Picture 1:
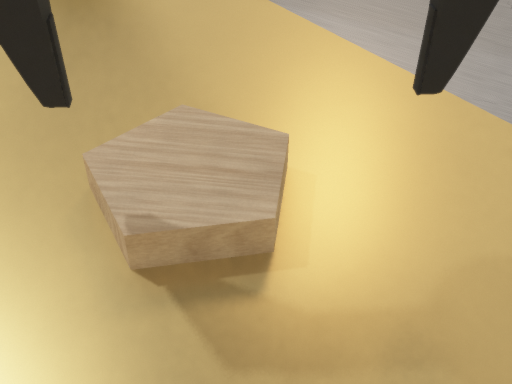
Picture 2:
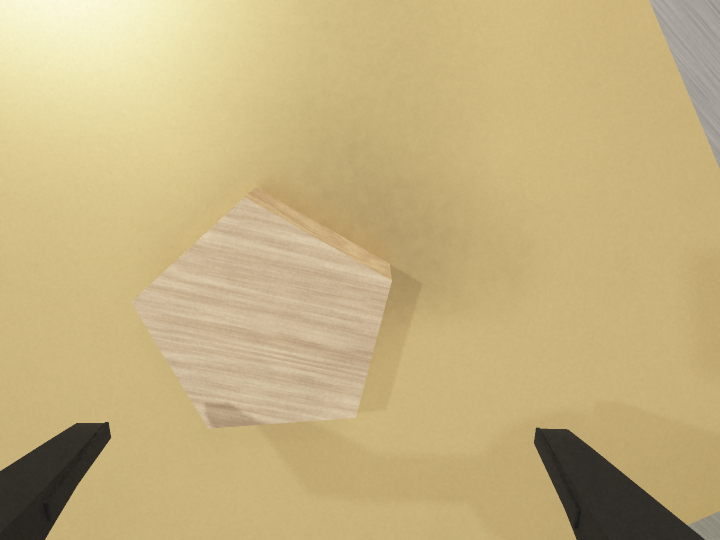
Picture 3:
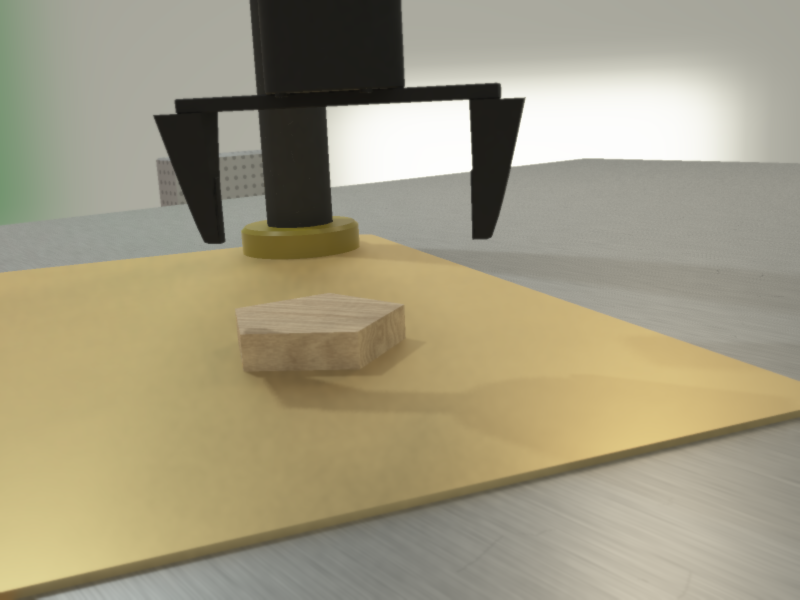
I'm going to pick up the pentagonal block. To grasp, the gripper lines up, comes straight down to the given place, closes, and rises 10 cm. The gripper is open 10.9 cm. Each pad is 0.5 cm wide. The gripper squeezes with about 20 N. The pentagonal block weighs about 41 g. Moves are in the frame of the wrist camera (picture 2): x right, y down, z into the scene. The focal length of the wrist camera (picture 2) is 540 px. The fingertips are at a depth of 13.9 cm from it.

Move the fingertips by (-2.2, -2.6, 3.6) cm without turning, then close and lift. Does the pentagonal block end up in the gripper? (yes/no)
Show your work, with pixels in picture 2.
Open fingertips: (95, 317) and (431, 321)
Their height above the table: 0.8 cm
Way in: clear.
The fingers overlap it by 0.8 cm from their tips.
Width at the pads: 7.2 cm
Once gripped, the pads press on it about 20° from head-on.
Weight: about 41 g
Center of mass: (270, 319), 0.2 cm horizontally from the middle of where it's gripped
The pads can hold that.
Answer: yes

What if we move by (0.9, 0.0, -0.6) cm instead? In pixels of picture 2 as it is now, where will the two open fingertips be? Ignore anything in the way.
(135, 437) and (579, 442)

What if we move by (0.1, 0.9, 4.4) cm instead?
(172, 417) and (493, 421)
